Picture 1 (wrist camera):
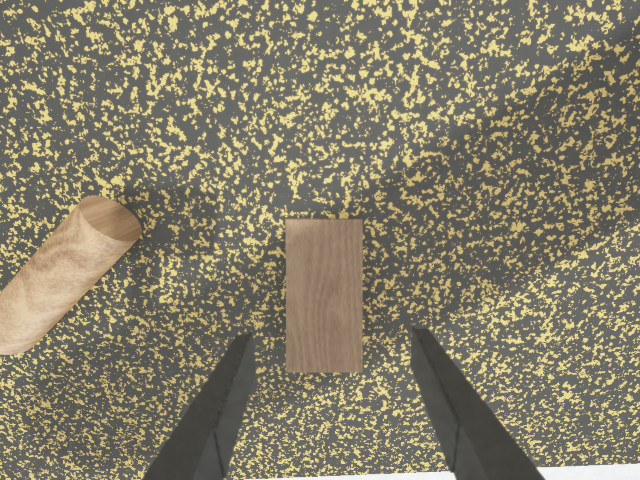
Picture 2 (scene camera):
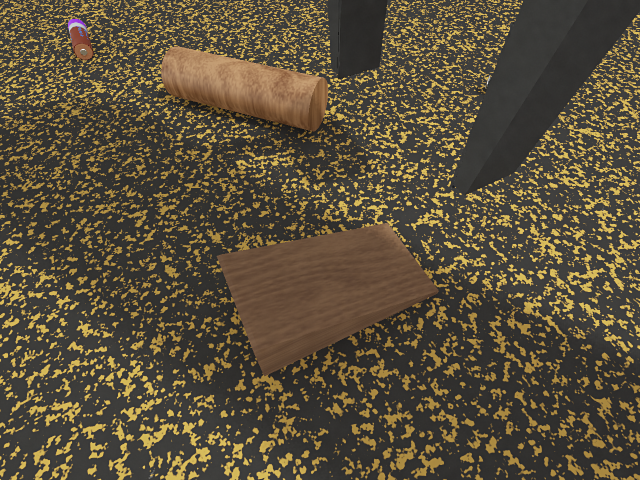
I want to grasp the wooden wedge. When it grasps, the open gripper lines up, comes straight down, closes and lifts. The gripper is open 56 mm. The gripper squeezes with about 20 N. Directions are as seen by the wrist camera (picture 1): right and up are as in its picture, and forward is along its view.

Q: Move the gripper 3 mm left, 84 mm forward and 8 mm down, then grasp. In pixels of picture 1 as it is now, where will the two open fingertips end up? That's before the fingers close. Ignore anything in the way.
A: [278, 317] and [368, 314]

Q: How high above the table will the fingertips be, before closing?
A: 18 mm

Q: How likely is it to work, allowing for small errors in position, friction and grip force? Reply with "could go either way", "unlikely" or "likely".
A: likely

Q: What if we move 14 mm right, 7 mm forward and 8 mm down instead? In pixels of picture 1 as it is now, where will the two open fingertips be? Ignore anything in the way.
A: [294, 365] and [442, 360]

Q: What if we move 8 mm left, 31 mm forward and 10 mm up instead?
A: [251, 304] and [374, 300]

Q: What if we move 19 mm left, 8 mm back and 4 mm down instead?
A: [193, 372] and [361, 367]
